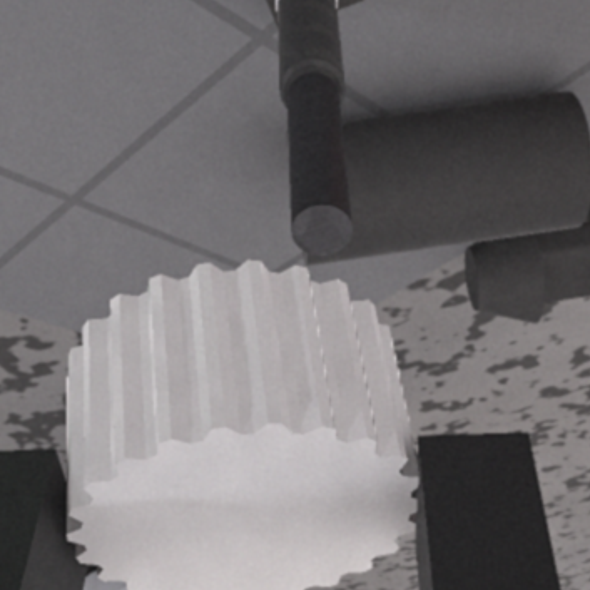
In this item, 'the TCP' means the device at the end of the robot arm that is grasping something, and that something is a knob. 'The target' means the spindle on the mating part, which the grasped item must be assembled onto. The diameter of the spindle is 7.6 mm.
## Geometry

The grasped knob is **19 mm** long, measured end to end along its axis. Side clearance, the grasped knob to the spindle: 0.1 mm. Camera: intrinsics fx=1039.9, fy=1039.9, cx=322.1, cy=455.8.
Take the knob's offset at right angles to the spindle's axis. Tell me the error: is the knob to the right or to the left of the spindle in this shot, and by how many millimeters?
To the left, 10.4 millimeters

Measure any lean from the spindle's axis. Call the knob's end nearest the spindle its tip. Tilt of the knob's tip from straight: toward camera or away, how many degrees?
Toward, 8°

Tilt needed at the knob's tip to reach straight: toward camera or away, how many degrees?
Away, 8°

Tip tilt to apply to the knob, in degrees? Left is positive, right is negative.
-5°

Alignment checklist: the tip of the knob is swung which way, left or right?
left

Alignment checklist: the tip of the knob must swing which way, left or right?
right
